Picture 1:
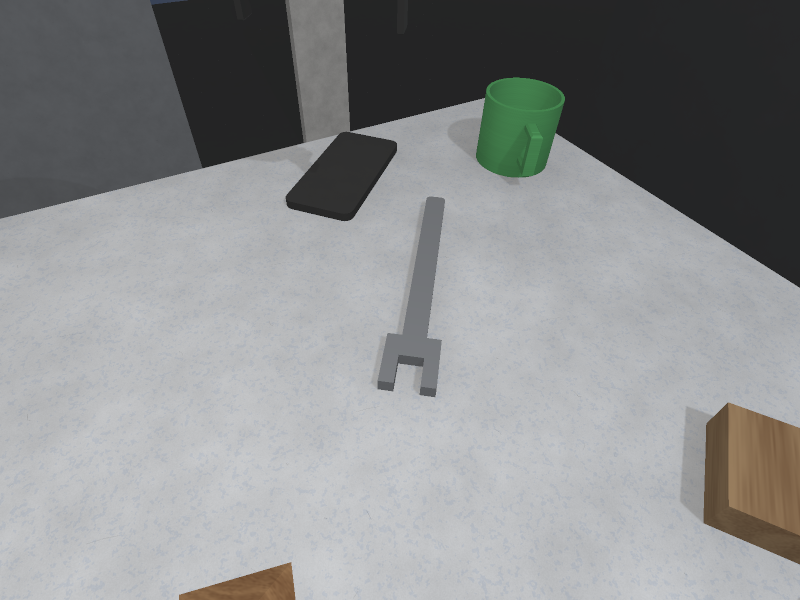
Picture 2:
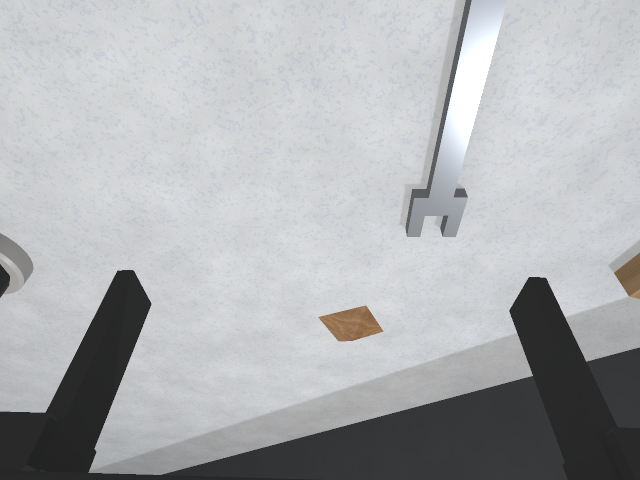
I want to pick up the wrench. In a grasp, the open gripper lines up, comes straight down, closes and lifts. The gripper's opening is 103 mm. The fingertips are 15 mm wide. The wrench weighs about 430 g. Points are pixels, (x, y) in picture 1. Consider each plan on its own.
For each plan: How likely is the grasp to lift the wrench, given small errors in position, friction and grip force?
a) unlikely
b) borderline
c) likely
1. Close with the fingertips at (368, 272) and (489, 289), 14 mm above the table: a
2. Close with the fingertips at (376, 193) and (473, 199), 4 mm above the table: a
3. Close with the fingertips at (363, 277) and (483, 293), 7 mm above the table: c
